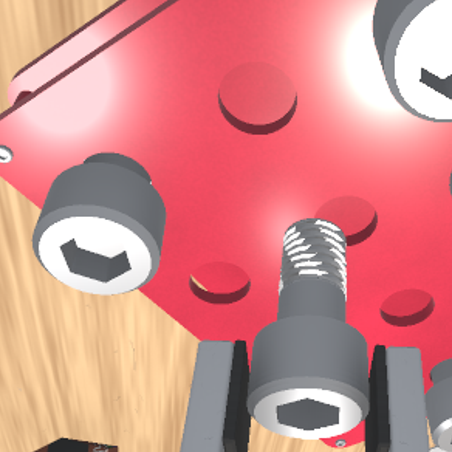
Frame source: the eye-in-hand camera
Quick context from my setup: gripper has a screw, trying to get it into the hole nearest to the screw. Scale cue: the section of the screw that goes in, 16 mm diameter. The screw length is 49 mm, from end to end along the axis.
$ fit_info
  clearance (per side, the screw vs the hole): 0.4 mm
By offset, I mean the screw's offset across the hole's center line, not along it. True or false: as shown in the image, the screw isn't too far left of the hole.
False

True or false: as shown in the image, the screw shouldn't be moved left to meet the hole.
True

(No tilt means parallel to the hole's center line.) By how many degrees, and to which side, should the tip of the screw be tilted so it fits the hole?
6° to the left

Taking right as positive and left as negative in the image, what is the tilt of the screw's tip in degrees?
6°

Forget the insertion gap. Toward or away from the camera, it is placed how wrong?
Too much toward the camera

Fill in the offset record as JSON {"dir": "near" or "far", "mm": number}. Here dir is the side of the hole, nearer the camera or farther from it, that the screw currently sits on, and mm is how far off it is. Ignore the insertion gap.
{"dir": "near", "mm": 1.8}

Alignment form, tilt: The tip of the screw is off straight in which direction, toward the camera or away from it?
The tip is off straight by 5° toward the camera.

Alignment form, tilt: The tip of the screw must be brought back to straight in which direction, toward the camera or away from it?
The tip must be brought back 5° away from the camera.

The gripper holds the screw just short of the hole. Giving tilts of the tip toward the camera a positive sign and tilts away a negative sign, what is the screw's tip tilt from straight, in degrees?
+5°
